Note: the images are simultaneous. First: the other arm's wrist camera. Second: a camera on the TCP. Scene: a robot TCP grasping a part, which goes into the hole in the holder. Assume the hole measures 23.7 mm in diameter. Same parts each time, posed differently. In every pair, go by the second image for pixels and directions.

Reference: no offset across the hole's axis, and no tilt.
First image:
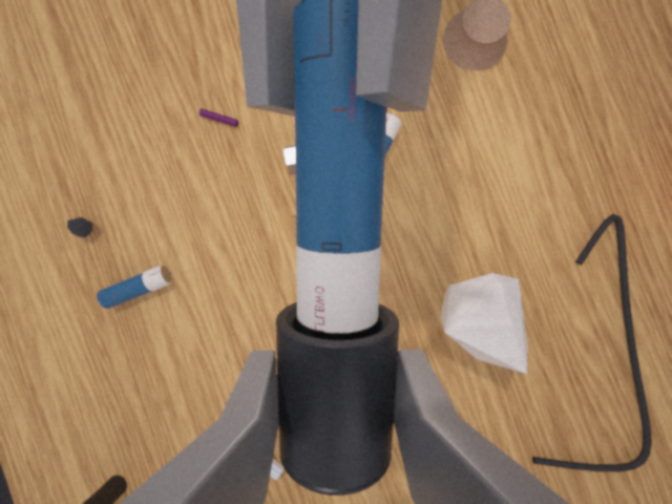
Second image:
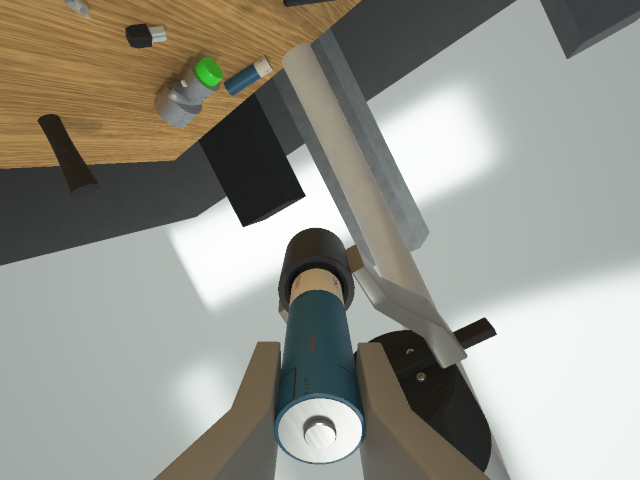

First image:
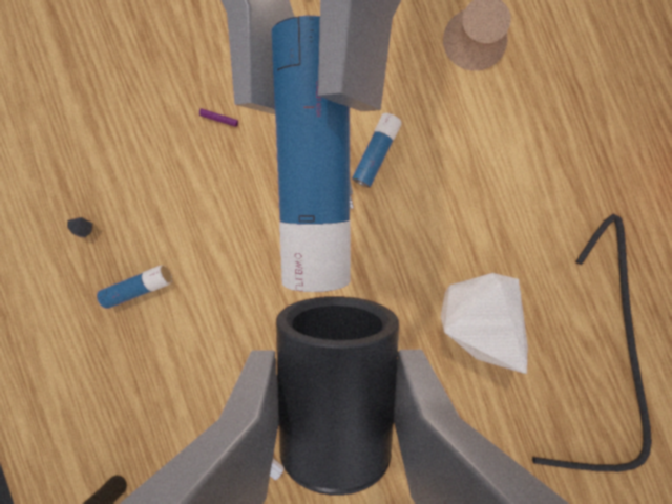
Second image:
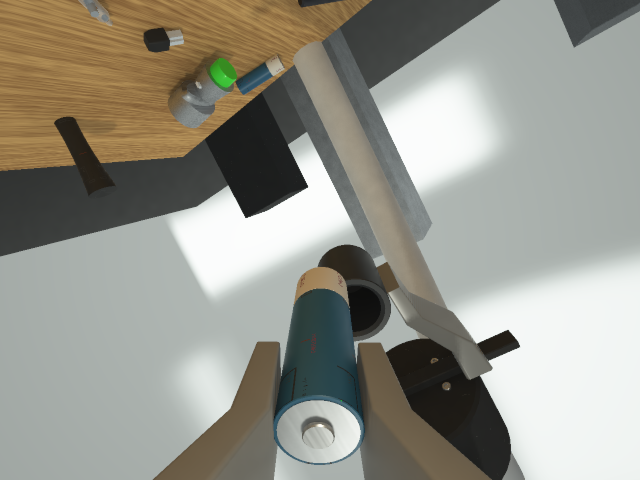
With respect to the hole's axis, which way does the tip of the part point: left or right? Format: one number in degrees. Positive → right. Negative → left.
2
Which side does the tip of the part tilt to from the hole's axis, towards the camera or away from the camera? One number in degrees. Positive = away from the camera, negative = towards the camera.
1
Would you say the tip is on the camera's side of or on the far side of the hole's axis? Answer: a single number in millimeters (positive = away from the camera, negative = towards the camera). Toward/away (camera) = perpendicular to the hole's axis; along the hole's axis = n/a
-14.7
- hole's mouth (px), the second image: [354, 311]

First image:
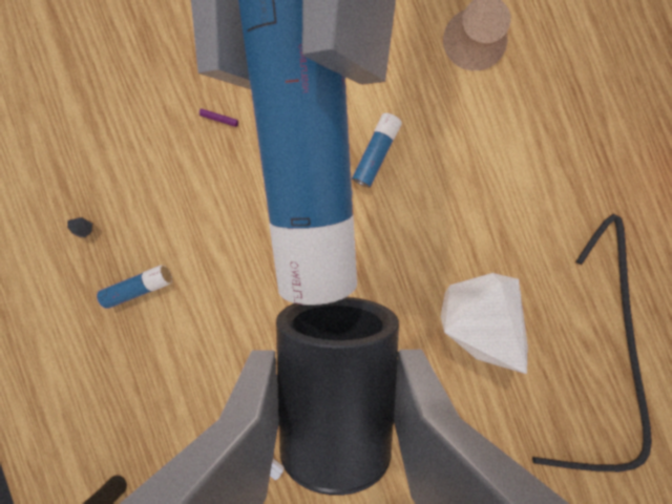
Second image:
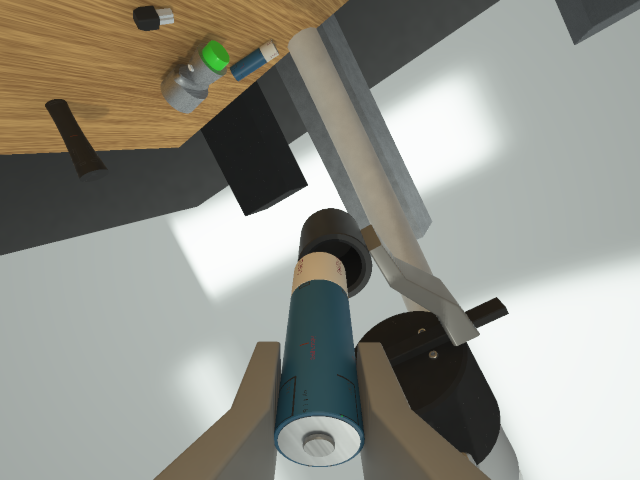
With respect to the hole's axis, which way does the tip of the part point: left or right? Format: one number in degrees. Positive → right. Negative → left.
2
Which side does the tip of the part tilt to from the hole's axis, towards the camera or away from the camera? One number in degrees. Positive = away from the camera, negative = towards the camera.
-8
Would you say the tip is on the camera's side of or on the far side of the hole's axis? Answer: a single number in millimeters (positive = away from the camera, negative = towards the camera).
-1.4
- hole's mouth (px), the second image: [334, 268]
